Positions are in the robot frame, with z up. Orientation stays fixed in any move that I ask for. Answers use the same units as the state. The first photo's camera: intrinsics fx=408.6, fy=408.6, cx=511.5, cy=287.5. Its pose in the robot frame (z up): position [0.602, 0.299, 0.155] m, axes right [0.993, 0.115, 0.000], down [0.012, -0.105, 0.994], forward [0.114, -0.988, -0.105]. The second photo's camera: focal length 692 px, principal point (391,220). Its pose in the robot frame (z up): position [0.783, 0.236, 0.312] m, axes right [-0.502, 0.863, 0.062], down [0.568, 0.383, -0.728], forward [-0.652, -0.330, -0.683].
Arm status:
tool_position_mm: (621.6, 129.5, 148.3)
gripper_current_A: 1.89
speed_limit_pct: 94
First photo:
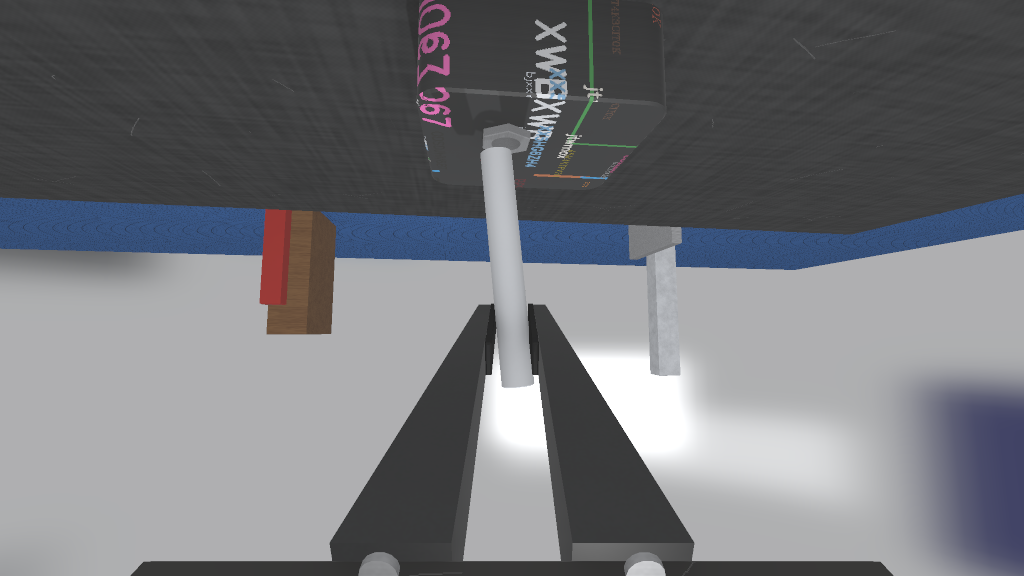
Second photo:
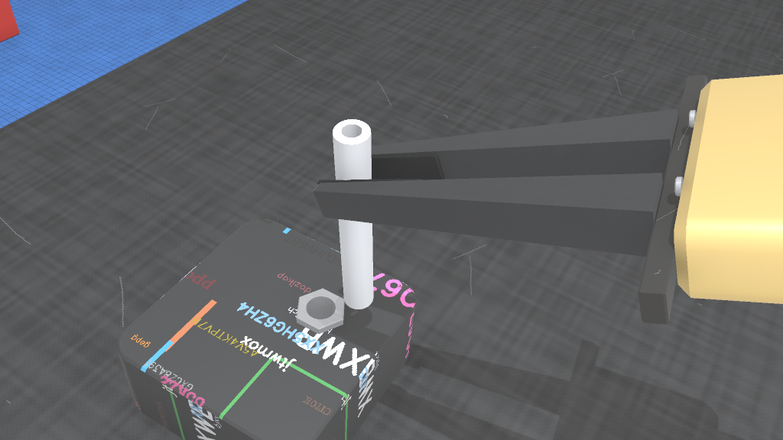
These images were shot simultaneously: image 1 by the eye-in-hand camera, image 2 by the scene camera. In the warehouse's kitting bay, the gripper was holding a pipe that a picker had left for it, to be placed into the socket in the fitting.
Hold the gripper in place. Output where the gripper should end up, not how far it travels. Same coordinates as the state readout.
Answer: (621.6, 129.5, 148.3)
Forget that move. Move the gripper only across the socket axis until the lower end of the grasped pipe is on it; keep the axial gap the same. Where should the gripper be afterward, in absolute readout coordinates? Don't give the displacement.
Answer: (627.3, 113.6, 148.3)
